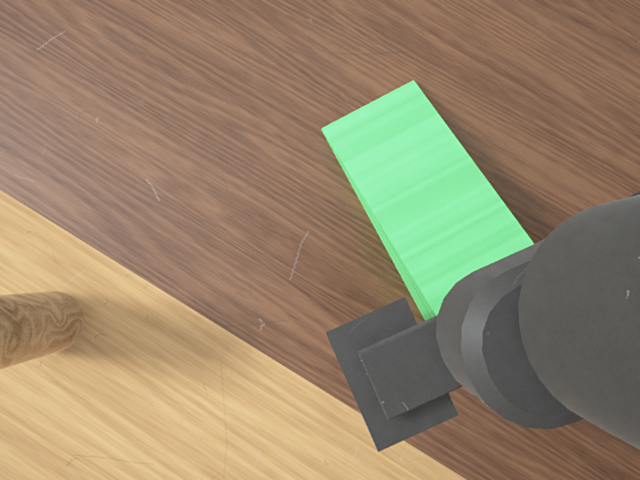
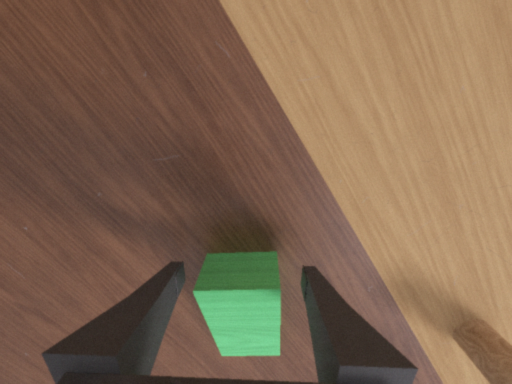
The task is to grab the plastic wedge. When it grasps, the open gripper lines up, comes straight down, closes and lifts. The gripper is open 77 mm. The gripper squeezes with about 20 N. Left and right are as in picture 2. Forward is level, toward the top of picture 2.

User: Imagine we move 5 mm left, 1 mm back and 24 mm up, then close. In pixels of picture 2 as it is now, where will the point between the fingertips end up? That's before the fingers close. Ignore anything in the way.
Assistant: (231, 303)

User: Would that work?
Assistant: No.

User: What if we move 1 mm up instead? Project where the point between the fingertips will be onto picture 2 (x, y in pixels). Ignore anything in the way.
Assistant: (242, 273)
